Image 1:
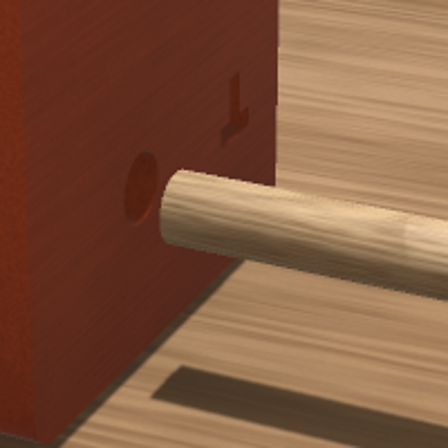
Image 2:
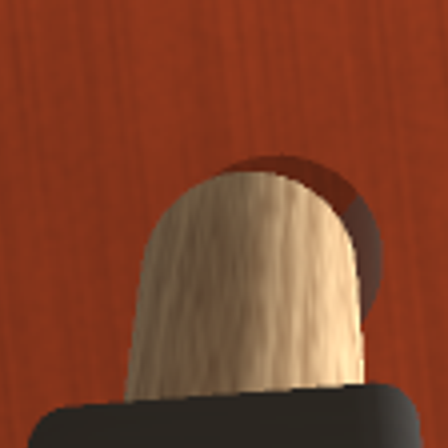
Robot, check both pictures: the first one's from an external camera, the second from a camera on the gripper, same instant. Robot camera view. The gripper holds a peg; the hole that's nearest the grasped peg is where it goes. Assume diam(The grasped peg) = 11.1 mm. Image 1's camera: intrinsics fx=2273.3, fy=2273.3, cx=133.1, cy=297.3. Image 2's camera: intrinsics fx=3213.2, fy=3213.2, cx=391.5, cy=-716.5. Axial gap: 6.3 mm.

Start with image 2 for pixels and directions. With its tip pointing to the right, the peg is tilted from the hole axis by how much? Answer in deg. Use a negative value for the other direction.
0.0

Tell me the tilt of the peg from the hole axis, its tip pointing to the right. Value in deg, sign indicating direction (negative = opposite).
0.0
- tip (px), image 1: x=176, y=206
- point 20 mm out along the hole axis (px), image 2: x=275, y=398
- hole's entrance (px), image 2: x=276, y=261

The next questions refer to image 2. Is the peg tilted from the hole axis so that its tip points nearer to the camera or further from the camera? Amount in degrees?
0.0°

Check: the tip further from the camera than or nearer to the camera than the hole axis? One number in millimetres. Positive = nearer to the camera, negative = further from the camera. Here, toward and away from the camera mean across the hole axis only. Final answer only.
+1

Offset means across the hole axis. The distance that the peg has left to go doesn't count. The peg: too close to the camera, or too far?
Too close
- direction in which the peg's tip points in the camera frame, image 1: [-0.90, -0.20, 0.40]
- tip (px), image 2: x=248, y=278
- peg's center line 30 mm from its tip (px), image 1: x=367, y=245
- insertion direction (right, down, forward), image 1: [-0.90, -0.20, 0.40]
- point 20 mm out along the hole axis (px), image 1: x=265, y=212
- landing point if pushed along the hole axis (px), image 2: x=249, y=239
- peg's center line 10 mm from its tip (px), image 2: x=246, y=346
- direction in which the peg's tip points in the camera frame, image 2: [-0.03, -0.02, 1.00]
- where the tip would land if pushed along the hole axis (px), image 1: x=137, y=198
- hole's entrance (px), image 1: x=141, y=187

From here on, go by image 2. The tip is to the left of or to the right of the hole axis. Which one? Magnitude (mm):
left, 1 mm

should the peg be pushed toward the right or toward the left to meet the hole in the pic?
toward the right
